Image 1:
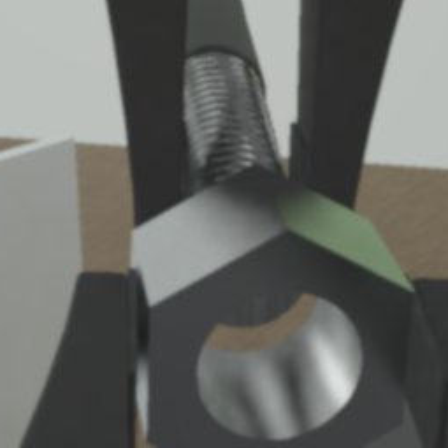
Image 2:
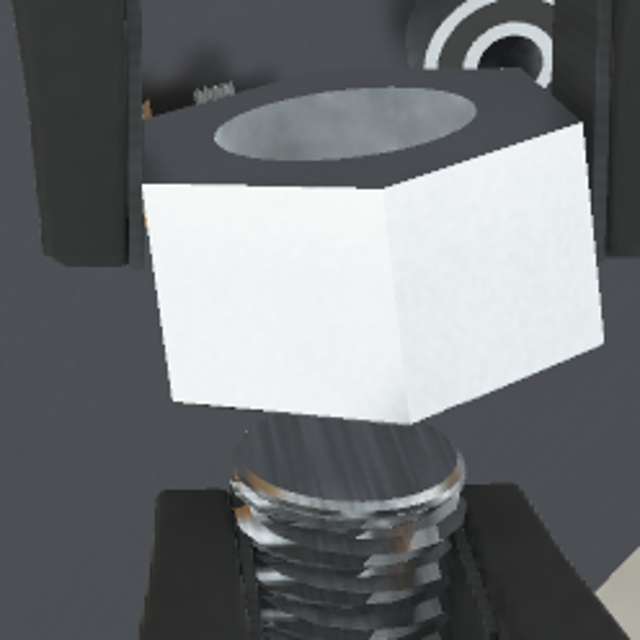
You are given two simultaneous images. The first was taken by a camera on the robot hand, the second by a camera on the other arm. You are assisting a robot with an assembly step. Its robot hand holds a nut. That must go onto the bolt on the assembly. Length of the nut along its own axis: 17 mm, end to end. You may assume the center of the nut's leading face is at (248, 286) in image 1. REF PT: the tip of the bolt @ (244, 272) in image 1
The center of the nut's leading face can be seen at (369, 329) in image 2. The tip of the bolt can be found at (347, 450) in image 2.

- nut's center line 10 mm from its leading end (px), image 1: (266, 332)
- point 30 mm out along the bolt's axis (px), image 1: (268, 407)
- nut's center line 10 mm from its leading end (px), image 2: (354, 208)
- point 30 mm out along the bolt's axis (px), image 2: (350, 99)
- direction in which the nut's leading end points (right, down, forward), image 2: [0.14, 0.98, 0.16]
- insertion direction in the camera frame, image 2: [0.01, 0.99, 0.17]
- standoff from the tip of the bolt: 13 mm
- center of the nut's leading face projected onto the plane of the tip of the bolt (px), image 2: (367, 480)
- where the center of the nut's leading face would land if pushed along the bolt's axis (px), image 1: (239, 237)

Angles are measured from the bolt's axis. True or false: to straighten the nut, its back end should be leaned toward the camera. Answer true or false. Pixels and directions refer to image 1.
true

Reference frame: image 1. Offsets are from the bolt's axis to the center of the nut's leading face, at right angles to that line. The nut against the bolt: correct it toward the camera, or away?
away

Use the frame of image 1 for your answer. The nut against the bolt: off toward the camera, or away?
toward the camera

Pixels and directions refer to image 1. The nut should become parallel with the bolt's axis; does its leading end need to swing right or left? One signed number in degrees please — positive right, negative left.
6.9

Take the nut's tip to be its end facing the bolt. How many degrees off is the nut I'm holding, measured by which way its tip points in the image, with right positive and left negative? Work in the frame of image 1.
-6.9°

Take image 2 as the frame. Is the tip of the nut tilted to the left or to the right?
The tip is tilted to the right.

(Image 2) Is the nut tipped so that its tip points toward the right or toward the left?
Its tip points toward the right.

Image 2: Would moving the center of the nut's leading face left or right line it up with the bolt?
left

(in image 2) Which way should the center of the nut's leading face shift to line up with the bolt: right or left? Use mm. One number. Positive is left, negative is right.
2
